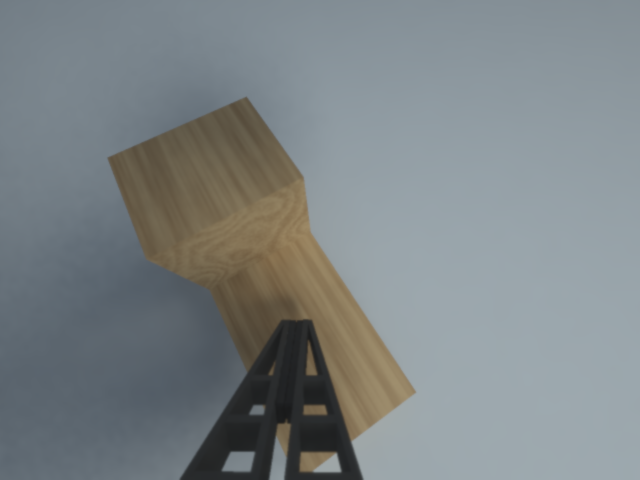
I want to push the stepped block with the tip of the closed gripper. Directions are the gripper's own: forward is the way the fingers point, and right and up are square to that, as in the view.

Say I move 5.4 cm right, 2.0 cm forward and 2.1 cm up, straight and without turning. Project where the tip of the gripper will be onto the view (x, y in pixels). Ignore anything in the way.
[436, 249]

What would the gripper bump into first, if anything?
Nothing
